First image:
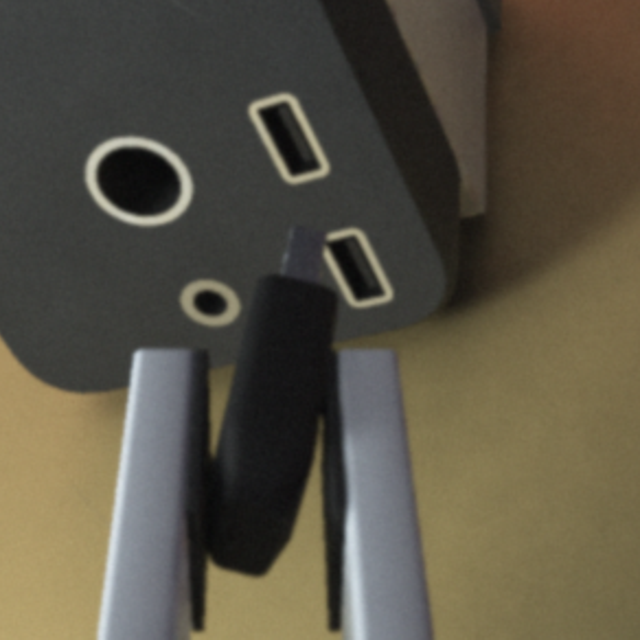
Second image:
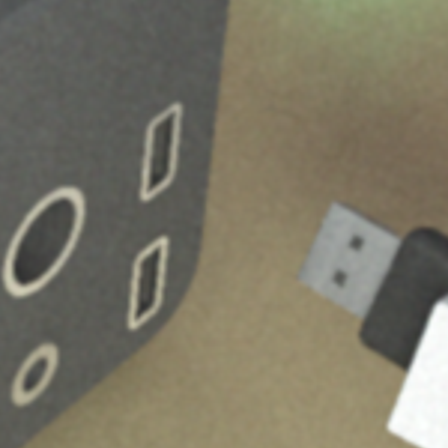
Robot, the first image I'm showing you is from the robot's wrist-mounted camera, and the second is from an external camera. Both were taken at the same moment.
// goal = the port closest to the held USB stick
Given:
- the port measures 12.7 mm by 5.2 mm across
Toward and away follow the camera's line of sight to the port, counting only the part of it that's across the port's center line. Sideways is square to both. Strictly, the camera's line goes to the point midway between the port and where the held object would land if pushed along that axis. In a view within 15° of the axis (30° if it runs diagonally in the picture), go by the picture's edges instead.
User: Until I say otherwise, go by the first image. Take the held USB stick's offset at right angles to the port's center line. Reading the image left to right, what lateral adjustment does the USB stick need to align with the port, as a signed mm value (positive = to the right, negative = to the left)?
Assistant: -5 mm
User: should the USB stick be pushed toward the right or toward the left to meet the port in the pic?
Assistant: toward the left
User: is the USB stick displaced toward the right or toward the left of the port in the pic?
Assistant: toward the right
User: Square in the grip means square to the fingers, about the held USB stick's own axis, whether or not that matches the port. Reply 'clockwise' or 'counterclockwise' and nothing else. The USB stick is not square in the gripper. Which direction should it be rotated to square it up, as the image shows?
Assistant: counterclockwise
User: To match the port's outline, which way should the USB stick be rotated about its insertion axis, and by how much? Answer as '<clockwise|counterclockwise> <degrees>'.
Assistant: counterclockwise 34
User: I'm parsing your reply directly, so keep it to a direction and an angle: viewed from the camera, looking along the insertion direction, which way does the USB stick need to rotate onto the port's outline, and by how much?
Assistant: counterclockwise 34°
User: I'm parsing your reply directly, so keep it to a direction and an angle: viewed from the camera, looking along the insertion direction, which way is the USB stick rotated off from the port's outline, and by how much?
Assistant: clockwise 34°
